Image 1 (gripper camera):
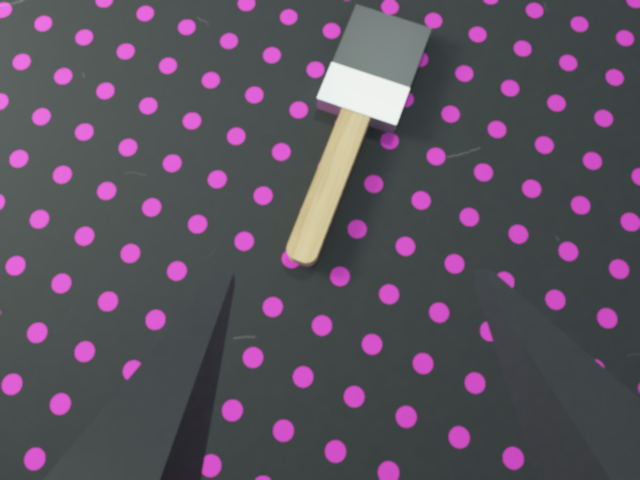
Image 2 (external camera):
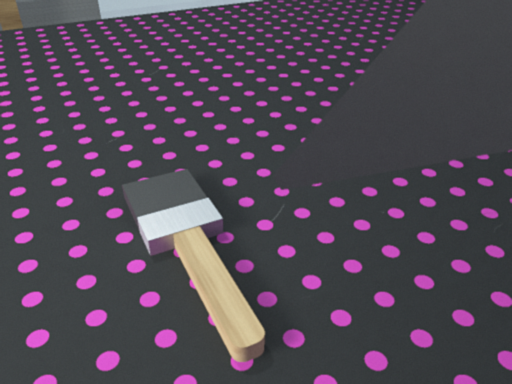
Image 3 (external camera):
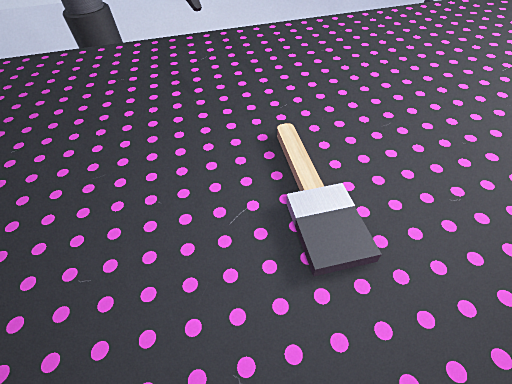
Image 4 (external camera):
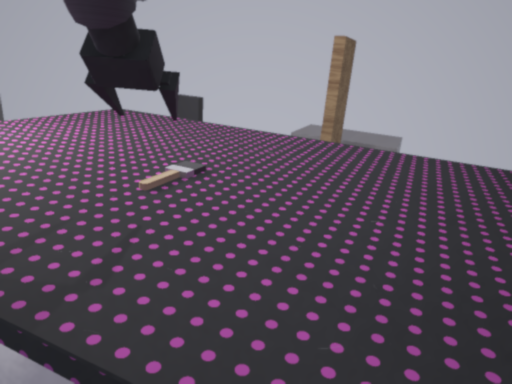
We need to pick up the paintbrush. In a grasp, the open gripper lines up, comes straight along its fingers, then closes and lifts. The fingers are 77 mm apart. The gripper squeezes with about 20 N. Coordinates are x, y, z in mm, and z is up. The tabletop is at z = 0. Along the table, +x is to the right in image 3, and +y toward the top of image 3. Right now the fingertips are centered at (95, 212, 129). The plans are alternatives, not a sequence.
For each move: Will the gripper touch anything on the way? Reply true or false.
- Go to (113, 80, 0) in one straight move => true
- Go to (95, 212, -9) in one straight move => true
